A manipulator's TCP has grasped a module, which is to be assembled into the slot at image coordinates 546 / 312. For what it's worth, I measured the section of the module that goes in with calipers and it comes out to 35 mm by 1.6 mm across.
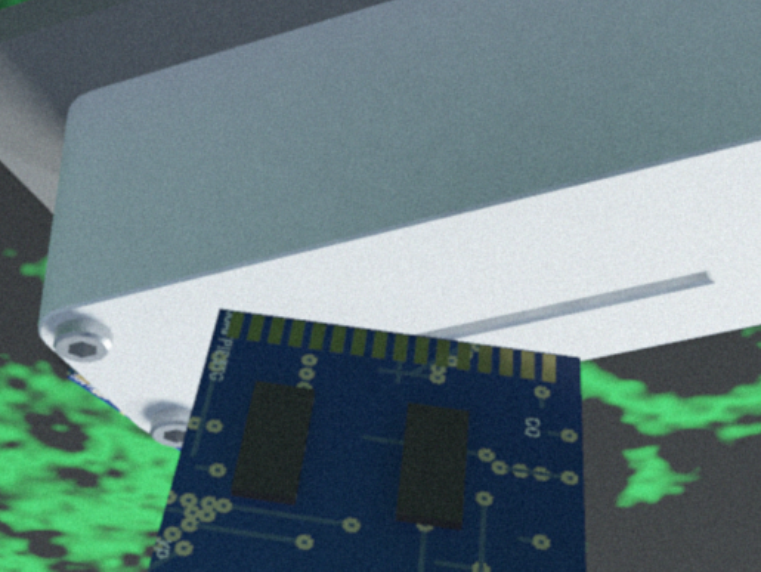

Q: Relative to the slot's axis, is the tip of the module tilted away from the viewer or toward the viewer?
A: away
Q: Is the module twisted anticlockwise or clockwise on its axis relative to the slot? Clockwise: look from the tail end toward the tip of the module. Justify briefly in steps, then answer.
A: Across its tip, its midline runs from (219, 312) to (579, 361)
Matched to the slot, that would run from (235, 369) to (572, 300)
So it's rolled about 25° clockwise
So: clockwise
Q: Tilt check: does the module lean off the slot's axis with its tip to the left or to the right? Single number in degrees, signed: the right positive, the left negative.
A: +6
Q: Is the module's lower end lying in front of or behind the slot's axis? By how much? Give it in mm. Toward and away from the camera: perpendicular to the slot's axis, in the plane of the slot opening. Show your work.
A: Tip at (396, 336), slot at (546, 312)
Gap along the axis ≈ 12.2 mm
Pushed straight in, it lands at (391, 231)
Its miss has a component of 91.2 px toward the viewer
Scale that way ≈ 5.12 px/mm
Offset = 91.2 / 5.12 = 17.8 mm
So: 17.8 mm in front
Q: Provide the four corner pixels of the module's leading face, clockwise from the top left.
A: (219, 306), (580, 355), (578, 367), (219, 318)
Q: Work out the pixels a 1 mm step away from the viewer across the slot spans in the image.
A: 4.7
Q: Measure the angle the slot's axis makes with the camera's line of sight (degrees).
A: 59
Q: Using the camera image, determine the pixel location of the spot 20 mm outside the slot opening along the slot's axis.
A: (568, 485)
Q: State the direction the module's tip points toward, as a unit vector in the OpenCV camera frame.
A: [0.16, -0.53, 0.83]
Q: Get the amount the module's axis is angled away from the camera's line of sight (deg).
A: 44
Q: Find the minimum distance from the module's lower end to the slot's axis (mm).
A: 23.6
